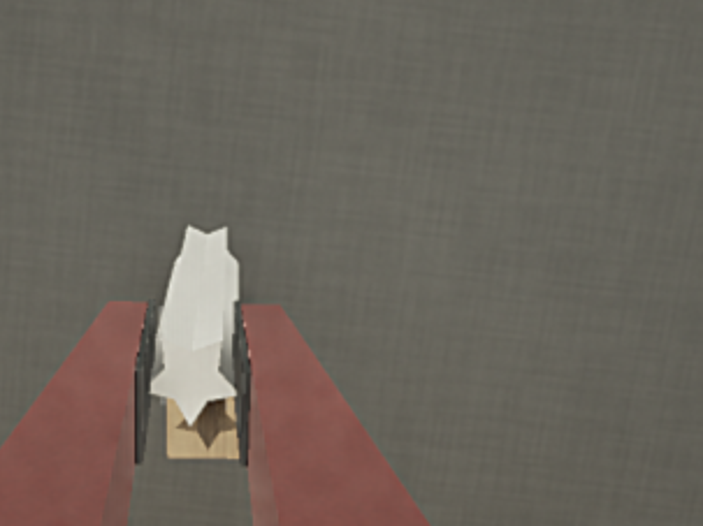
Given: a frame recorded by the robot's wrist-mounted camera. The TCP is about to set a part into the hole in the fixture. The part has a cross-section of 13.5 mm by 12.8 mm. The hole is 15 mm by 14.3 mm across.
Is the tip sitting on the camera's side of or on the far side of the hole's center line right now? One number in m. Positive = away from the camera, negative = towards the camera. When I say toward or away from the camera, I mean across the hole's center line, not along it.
-0.0397
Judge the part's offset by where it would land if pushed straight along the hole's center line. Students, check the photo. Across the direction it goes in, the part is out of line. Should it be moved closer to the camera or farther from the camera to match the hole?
Farther
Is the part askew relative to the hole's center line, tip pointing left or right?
right
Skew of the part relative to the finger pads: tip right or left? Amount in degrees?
2 degrees right
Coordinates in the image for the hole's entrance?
(208, 418)
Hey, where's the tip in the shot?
(206, 252)
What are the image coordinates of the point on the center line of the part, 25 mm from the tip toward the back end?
(202, 287)
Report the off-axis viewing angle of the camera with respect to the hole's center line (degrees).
27
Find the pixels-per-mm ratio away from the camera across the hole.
4.1
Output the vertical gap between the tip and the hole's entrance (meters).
0.0016
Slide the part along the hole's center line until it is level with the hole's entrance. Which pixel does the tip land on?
(206, 250)
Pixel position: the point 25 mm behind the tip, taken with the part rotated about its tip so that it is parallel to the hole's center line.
(208, 287)
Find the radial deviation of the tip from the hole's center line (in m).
0.0397
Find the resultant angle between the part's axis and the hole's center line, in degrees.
2
